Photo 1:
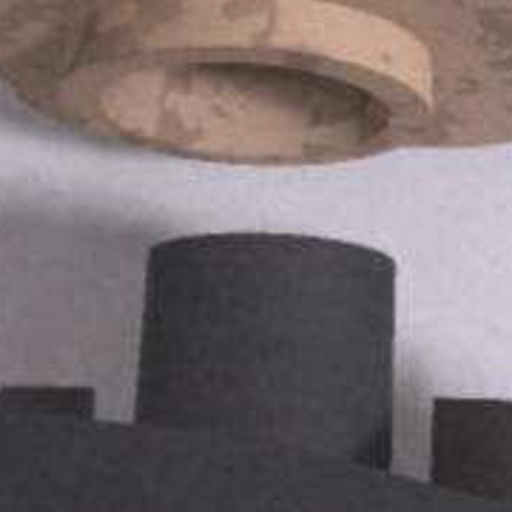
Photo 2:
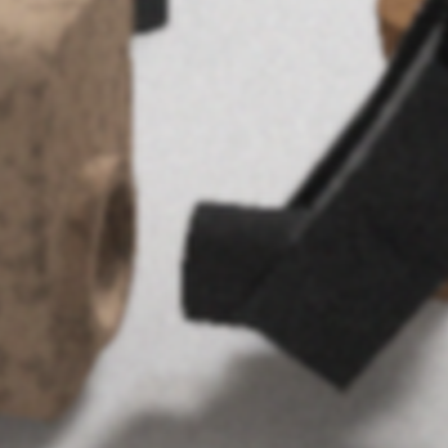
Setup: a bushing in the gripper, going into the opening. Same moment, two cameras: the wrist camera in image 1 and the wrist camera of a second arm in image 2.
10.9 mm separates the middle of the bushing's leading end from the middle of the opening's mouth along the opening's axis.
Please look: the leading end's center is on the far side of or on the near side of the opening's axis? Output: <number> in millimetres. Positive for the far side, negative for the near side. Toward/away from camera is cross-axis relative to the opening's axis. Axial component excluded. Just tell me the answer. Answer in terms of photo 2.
+3

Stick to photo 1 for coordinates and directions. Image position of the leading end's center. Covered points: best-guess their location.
(272, 261)

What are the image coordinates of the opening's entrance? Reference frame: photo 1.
(246, 113)

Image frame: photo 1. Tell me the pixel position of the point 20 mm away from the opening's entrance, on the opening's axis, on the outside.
(230, 387)

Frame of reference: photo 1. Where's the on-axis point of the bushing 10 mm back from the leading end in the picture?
(265, 402)

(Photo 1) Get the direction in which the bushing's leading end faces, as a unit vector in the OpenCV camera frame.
[0.03, -0.95, 0.32]

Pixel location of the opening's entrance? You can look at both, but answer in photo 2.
(115, 253)

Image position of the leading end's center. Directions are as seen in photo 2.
(193, 260)

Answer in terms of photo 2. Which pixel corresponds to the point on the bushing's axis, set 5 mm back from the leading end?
(228, 264)

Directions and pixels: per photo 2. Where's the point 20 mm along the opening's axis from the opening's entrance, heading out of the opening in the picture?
(253, 269)

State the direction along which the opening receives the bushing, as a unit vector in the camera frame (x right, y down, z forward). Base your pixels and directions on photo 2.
[-0.94, -0.09, 0.34]

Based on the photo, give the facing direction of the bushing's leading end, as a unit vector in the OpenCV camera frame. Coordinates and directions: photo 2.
[-0.94, -0.09, 0.34]

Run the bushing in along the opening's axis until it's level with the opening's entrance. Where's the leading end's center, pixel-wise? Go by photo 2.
(119, 252)

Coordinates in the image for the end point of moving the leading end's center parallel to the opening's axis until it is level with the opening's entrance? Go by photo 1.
(280, 118)
